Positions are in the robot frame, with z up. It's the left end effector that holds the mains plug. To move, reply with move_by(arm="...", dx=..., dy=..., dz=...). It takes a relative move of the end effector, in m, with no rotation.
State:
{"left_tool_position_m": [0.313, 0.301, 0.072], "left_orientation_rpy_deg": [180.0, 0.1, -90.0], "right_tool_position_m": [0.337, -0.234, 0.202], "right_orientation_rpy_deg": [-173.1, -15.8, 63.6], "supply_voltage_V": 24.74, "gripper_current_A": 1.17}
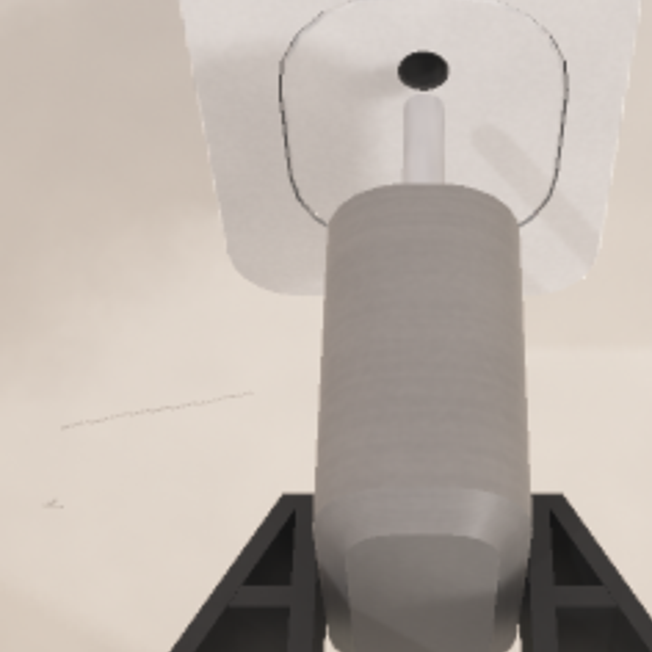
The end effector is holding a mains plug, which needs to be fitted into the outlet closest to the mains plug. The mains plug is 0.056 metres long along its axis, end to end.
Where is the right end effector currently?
[0.337, -0.234, 0.202]
